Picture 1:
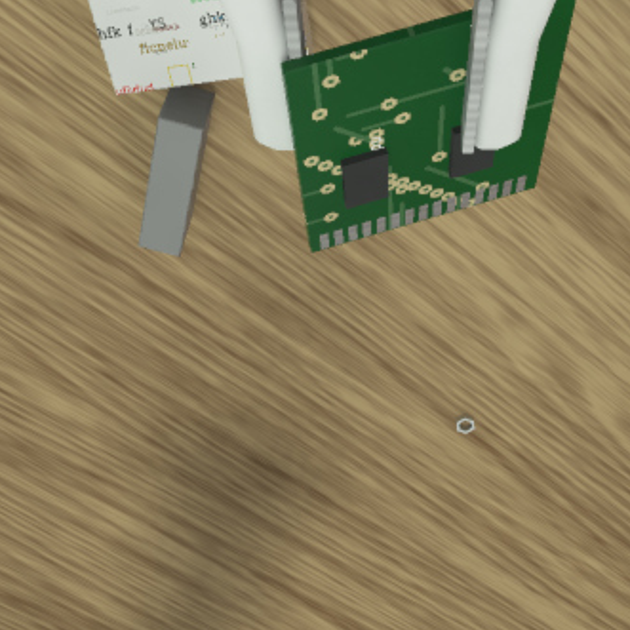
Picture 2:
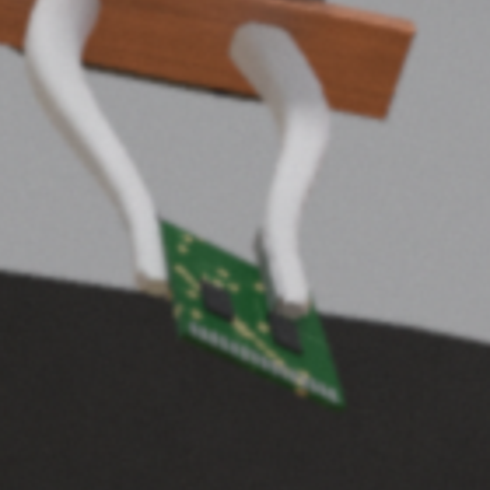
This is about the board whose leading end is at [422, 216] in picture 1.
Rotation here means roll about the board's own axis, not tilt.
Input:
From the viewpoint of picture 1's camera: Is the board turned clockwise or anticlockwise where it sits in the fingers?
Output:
Anticlockwise
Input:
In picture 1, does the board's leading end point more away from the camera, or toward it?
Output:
Away
